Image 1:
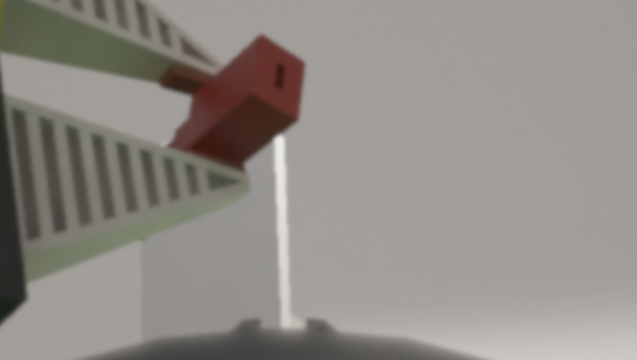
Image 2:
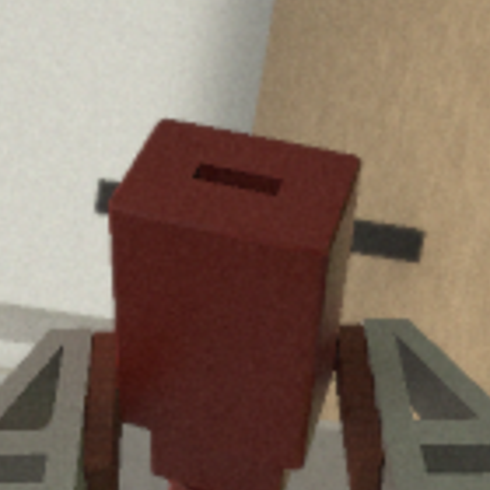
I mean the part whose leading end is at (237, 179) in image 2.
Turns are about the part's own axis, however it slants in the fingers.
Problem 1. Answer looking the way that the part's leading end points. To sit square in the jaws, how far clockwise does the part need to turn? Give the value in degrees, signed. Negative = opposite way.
18.5
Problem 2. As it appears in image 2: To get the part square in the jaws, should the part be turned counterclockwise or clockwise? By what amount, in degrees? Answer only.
Counterclockwise, 18.5°
